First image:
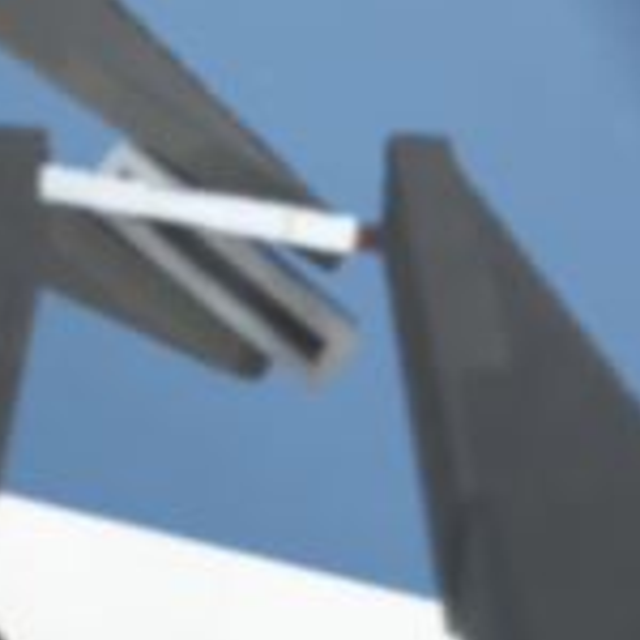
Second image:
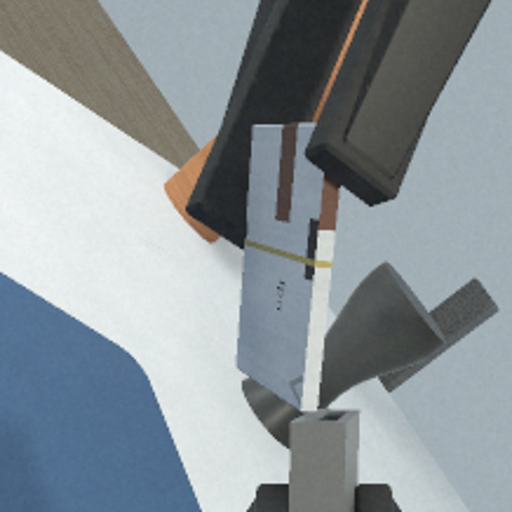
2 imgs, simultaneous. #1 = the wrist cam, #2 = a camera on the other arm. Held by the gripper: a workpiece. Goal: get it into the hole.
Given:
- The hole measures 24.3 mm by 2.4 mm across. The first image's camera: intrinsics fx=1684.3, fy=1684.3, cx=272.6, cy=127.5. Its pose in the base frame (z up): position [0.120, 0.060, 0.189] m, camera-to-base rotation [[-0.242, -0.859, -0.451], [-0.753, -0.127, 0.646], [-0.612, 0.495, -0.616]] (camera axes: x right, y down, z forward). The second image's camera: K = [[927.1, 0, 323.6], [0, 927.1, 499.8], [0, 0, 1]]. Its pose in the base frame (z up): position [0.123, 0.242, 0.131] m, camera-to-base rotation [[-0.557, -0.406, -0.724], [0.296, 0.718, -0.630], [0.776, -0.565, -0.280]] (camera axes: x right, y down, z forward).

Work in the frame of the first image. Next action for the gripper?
Tilt the workpiece's rear end 11 deg right and 2 deg toward the bottom of the picture, pivoting on its leading end. Roll it 30 deg clockwise, as seen from its rear end. Move the workpiece 6.7 mm left and 4.3 mm toward the bottom of the picture. Then slide it straight in.
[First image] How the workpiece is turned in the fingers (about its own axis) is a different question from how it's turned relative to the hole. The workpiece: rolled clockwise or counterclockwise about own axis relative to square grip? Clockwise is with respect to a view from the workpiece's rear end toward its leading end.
Clockwise
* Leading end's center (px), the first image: (291, 220)
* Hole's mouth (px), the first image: (217, 267)
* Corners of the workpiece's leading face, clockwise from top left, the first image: (165, 186), (425, 231), (421, 255), (161, 209)
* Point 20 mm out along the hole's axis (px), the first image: (198, 278)
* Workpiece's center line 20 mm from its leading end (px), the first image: (233, 213)
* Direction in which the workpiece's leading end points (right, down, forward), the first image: [0.23, 0.08, 0.97]
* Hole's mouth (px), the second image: (329, 415)
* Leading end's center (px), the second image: (273, 388)
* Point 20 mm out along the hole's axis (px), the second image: (333, 253)
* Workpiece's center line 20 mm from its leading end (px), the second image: (286, 229)
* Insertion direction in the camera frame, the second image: [-0.03, 0.99, 0.15]
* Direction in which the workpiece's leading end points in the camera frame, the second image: [-0.10, 0.94, 0.33]
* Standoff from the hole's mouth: 3.0 mm
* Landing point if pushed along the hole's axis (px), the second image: (272, 412)
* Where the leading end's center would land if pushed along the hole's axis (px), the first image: (292, 219)
